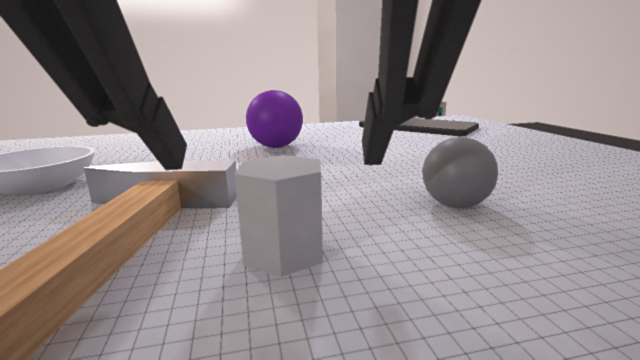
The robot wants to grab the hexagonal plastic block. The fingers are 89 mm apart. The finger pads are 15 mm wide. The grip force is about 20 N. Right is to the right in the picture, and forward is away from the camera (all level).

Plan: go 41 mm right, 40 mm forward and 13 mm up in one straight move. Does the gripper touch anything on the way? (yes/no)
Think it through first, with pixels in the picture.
Path of the gripper's tip: (274, 154) to (349, 115)
Height above the table: 44 mm to 58 mm
Nothing is in the way.
Answer: no
